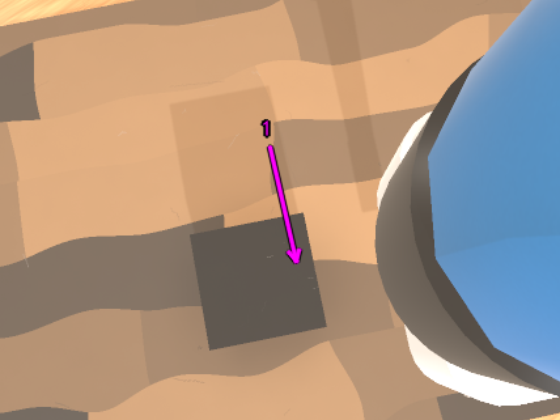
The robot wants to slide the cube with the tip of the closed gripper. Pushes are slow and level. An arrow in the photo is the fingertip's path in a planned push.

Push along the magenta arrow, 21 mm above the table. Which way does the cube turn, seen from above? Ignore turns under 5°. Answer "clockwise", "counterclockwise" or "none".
clockwise
